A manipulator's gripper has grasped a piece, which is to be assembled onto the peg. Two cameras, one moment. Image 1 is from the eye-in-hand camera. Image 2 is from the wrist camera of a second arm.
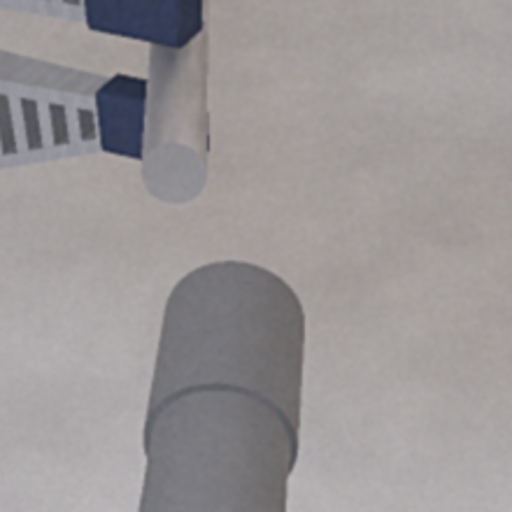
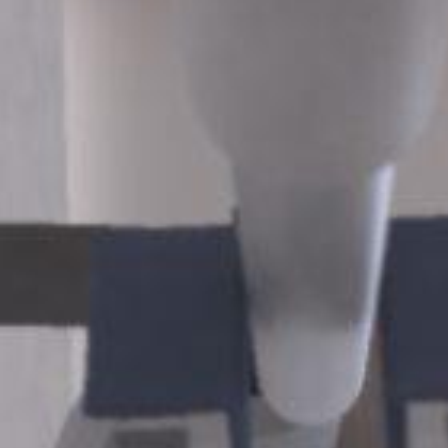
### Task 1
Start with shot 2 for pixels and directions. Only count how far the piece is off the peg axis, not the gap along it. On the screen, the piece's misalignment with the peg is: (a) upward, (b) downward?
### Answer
(a) upward
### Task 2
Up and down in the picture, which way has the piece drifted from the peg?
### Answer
Up
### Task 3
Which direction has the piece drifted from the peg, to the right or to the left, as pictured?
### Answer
It has drifted to the left.
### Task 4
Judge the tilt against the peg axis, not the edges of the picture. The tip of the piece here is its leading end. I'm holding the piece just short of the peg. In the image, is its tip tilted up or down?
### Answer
Up
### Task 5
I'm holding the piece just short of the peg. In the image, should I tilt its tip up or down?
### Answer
Down
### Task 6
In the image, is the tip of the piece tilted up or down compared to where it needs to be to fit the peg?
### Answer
up
